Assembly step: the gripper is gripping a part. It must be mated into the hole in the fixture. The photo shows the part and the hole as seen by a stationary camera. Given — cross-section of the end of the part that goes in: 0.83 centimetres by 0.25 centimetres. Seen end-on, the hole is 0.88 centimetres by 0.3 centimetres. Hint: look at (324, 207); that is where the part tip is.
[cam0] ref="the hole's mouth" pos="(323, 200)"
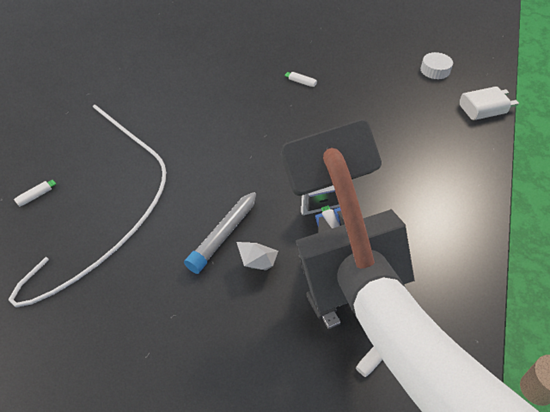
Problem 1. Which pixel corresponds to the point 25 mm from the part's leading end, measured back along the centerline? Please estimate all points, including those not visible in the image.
(333, 226)

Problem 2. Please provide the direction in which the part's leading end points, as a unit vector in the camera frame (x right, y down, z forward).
[-0.26, -0.73, 0.63]

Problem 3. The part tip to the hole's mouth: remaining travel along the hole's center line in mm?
5 mm

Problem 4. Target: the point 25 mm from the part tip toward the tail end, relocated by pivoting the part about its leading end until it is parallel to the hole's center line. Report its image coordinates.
(333, 226)

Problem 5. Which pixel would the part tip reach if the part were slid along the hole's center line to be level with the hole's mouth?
(323, 203)

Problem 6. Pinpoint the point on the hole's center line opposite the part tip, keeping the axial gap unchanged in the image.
(325, 204)

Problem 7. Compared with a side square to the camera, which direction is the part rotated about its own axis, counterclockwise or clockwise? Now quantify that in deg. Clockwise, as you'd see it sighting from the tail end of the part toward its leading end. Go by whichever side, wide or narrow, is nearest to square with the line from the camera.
Unclear from this view: somewhere between 20.0 degrees clockwise and 29.0 degrees counterclockwise. I'd look again from closer, or from another side.

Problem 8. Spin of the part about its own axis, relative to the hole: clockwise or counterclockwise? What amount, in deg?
Hard to tell from this view: somewhere between 1.0 degrees counterclockwise and 50.0 degrees counterclockwise. A closer look or another angle would help.

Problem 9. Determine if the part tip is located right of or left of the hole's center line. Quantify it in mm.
left, 1 mm
